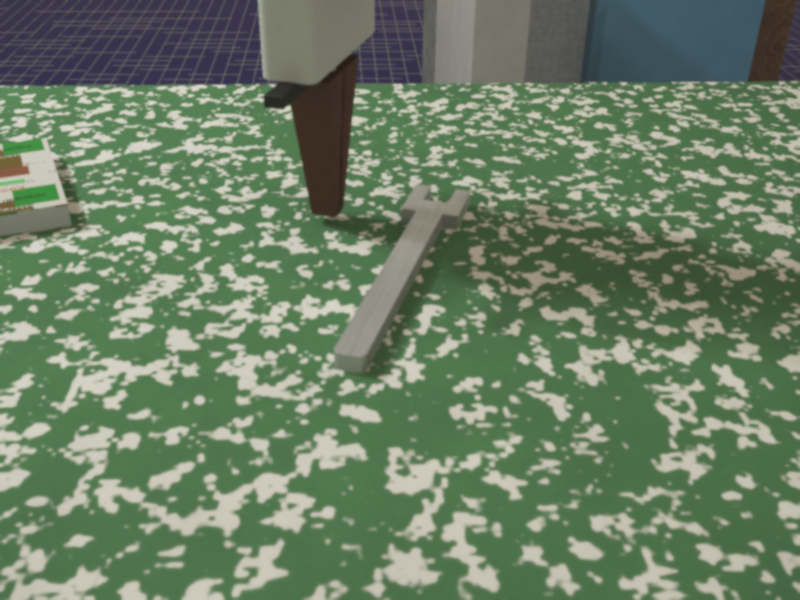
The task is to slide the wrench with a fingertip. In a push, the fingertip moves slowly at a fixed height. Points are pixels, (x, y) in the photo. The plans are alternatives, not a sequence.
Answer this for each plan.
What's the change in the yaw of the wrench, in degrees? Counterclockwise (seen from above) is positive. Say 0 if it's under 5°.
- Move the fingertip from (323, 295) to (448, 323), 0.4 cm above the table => 28
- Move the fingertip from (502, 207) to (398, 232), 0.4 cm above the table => 18
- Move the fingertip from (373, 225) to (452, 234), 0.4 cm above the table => -18
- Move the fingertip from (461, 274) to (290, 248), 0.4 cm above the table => -35
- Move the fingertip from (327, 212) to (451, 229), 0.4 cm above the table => -17
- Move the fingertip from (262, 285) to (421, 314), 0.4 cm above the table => 21
